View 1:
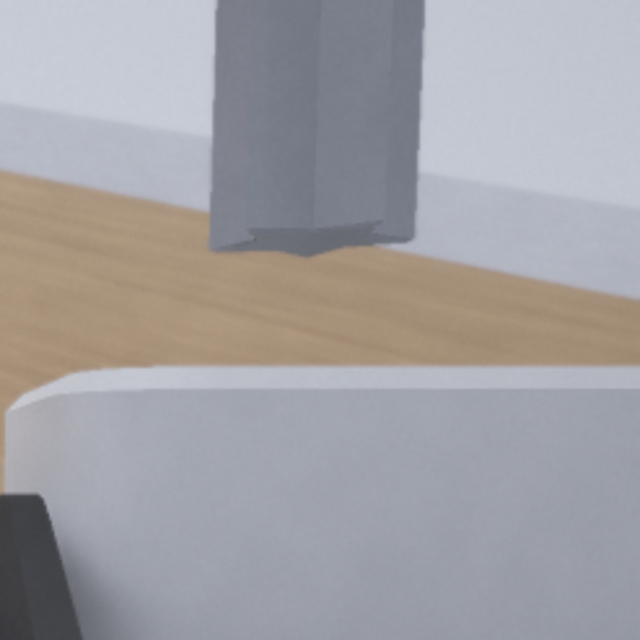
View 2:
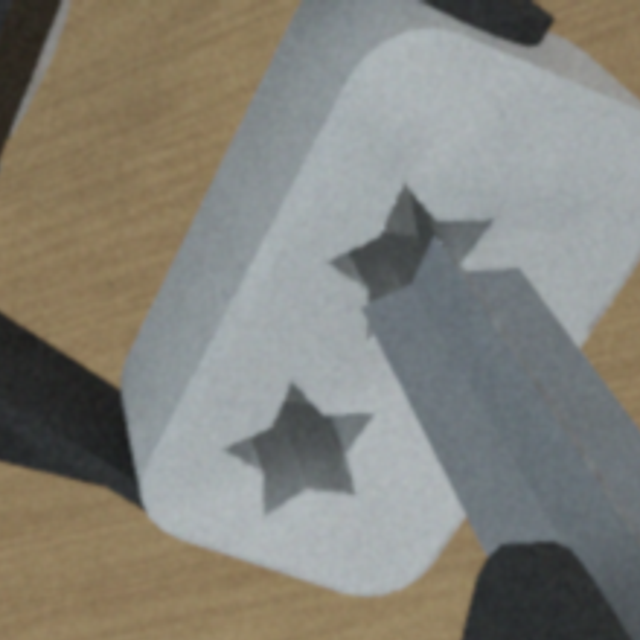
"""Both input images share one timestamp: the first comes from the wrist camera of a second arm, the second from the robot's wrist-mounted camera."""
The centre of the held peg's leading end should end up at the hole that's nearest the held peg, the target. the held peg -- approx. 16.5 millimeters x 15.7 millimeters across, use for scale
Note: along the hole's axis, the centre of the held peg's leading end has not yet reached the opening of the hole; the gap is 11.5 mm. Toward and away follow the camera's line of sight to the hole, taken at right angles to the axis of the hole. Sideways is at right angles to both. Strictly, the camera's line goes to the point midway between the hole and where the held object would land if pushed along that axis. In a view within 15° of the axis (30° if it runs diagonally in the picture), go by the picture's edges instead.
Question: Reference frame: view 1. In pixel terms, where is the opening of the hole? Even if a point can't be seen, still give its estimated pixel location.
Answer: (307, 382)
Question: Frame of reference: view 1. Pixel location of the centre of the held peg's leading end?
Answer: (310, 242)
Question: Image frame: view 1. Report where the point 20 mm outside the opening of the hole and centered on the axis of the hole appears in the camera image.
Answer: (315, 136)
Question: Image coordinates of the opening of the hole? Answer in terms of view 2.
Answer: (412, 266)
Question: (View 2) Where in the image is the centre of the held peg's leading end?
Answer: (440, 309)
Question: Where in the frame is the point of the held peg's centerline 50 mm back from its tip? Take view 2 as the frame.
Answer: (596, 568)
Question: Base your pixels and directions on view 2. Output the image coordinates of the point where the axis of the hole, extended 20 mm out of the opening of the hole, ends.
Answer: (459, 343)
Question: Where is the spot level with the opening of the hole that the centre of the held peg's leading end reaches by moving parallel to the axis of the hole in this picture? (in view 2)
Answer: (414, 266)
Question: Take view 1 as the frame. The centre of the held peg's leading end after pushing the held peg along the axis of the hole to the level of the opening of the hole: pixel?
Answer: (305, 382)
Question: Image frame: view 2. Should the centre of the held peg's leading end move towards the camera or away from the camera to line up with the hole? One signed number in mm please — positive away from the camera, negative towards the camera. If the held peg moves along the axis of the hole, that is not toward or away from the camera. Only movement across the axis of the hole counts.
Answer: -0.2
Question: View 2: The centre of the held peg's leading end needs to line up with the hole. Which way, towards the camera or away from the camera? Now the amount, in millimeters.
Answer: towards, 0.2 mm
